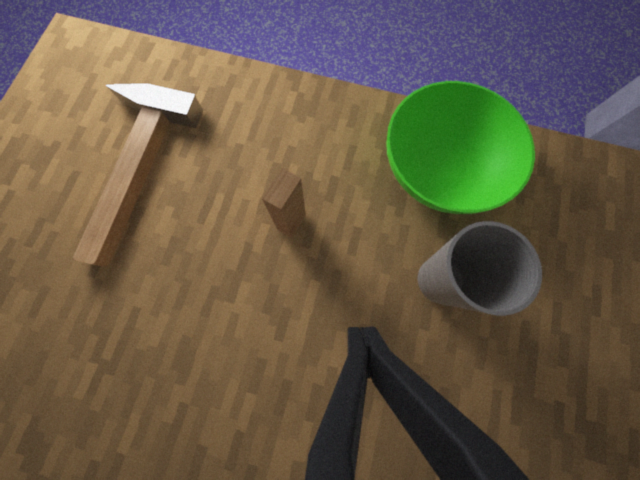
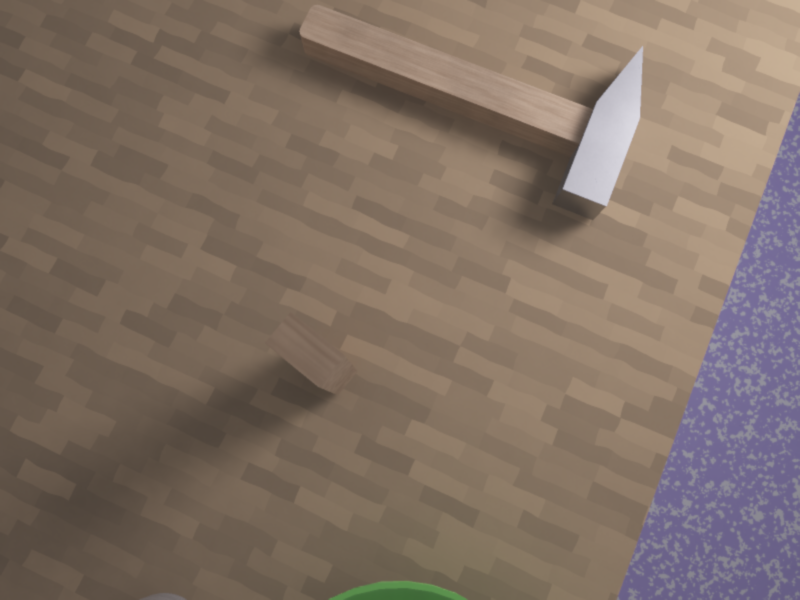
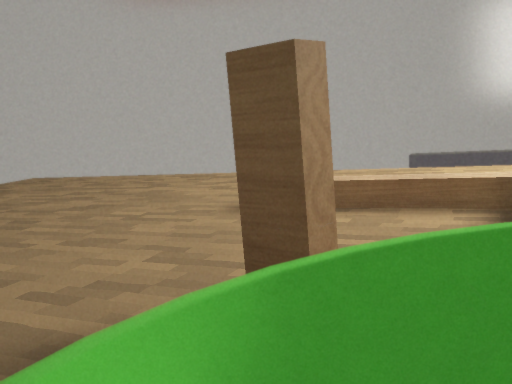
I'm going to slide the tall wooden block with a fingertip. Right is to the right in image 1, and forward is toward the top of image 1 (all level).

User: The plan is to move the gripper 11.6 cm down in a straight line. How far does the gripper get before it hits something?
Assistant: All the way
